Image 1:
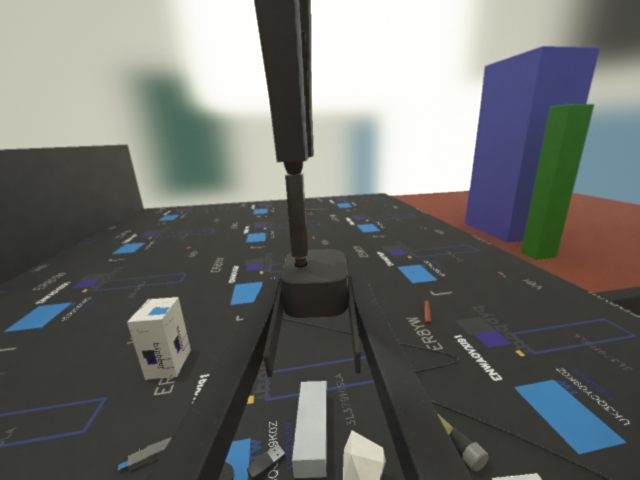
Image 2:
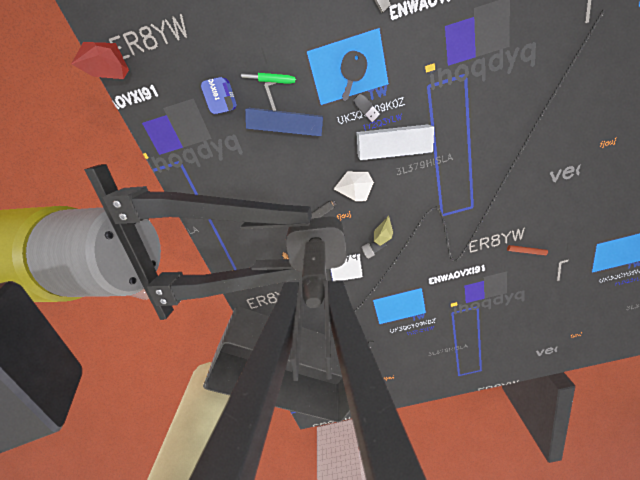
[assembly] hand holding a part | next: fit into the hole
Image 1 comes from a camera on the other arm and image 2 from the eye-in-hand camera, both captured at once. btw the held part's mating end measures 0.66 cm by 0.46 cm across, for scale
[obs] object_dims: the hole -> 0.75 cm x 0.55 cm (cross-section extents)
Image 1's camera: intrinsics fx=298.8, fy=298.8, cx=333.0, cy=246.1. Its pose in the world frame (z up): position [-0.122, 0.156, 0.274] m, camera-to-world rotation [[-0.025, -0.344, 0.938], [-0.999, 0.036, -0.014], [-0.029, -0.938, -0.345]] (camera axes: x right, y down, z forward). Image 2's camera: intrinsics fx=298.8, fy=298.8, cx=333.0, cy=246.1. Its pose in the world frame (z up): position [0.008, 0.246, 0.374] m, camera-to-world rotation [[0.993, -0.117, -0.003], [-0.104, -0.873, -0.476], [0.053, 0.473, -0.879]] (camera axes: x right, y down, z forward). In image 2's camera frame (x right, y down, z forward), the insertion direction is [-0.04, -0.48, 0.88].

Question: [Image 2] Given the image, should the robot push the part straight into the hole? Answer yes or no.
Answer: Yes. It's lined up and straight, so slide it straight in.
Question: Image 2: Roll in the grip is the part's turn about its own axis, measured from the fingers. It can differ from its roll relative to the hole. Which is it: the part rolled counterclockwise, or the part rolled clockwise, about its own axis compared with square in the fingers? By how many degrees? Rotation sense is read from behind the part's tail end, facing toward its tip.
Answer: counterclockwise, 5 degrees
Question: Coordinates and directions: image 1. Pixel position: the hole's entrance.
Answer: (300, 263)
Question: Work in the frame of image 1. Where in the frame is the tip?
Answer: (300, 263)
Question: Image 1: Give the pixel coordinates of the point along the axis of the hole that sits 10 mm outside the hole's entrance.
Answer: (299, 242)
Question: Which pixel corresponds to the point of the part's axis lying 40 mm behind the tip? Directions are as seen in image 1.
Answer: (294, 168)
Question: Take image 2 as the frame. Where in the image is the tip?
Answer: (315, 241)
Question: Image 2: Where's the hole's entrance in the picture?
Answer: (315, 241)
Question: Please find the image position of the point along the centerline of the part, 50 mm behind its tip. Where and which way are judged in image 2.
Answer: (313, 296)
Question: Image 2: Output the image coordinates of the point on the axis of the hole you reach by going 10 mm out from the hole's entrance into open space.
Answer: (315, 250)
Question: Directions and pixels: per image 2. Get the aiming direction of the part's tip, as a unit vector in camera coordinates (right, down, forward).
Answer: [-0.04, -0.48, 0.88]
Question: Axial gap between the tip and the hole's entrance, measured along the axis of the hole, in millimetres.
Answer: 0 mm
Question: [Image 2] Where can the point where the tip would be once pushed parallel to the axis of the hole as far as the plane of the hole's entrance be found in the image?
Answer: (315, 241)
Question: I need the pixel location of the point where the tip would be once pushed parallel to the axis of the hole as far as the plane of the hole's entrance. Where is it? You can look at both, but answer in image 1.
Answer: (301, 263)
